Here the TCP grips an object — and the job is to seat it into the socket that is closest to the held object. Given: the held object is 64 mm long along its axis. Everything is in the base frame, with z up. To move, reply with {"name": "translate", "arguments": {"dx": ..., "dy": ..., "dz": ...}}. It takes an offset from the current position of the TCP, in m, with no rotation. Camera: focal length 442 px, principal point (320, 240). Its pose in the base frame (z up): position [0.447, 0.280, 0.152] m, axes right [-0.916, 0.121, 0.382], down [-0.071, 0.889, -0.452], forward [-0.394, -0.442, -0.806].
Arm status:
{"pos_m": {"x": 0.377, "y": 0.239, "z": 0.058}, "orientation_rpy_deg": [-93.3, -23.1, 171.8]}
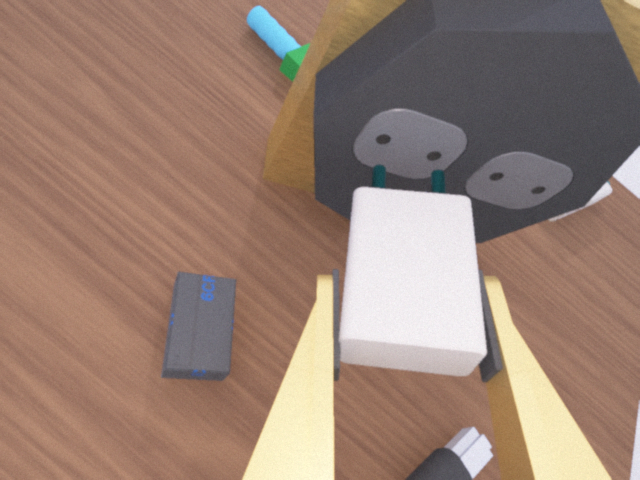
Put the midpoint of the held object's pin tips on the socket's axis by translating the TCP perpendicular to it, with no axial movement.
{"name": "translate", "arguments": {"dx": 0.003, "dy": 0.000, "dz": 0.005}}
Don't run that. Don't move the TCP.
{"name": "translate", "arguments": {"dx": 0.000, "dy": 0.000, "dz": 0.000}}
